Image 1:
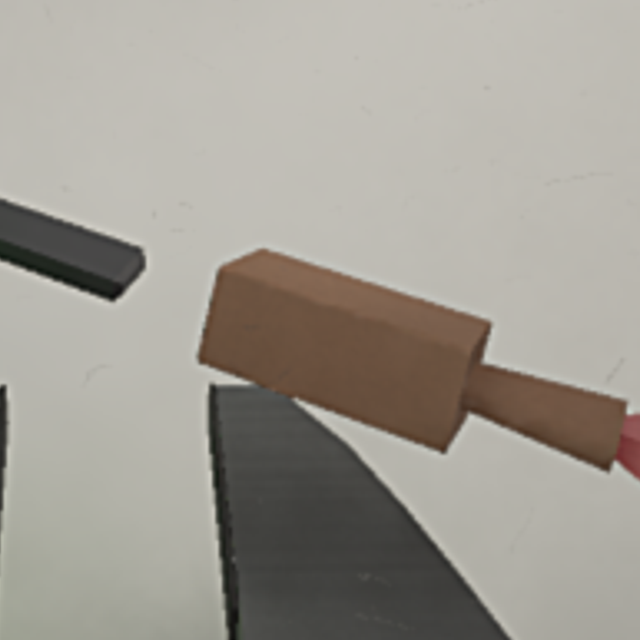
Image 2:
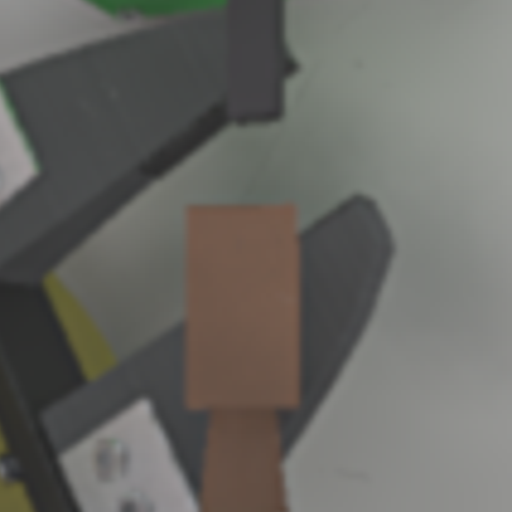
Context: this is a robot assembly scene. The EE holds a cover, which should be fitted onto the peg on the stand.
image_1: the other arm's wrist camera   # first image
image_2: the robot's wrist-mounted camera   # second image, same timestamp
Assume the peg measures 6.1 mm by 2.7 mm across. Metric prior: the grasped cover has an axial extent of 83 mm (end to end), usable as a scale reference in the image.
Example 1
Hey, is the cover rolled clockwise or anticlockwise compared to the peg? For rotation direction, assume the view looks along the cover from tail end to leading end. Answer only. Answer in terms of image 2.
Clockwise
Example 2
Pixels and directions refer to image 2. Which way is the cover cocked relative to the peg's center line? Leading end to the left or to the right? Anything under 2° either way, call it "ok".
ok
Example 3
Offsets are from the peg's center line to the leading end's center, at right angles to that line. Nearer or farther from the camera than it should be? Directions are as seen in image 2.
nearer
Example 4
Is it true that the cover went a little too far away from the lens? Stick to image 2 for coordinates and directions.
No
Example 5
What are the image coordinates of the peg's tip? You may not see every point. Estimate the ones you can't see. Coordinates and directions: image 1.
(134, 277)
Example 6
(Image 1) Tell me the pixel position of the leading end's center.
(229, 302)
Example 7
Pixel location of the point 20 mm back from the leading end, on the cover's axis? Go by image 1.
(443, 375)
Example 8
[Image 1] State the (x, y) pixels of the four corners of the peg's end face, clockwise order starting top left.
(145, 258), (145, 270), (122, 296), (122, 284)
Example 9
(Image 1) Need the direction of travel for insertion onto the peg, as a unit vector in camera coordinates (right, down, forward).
[-0.88, -0.25, 0.41]
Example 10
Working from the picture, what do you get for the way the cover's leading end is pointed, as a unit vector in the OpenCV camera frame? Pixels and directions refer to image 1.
[-0.88, -0.24, 0.40]
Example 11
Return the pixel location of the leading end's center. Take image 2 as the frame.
(241, 210)
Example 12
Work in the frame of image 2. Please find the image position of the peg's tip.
(255, 123)
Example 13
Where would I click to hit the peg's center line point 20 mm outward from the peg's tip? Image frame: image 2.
(254, 296)
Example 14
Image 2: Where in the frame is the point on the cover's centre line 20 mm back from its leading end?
(243, 387)
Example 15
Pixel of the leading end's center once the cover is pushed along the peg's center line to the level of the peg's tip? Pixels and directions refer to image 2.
(242, 120)
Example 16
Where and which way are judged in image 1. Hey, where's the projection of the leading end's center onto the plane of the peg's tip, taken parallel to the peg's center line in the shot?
(130, 266)
